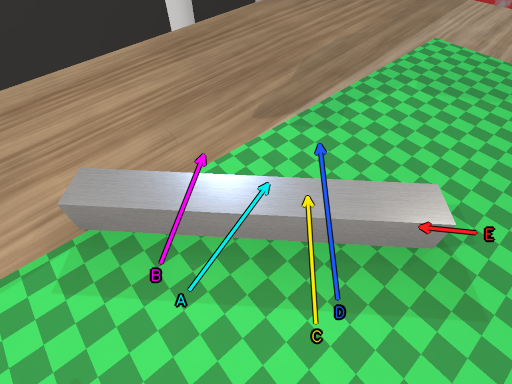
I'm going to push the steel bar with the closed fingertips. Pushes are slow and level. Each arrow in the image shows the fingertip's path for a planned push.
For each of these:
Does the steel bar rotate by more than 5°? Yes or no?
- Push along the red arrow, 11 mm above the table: No
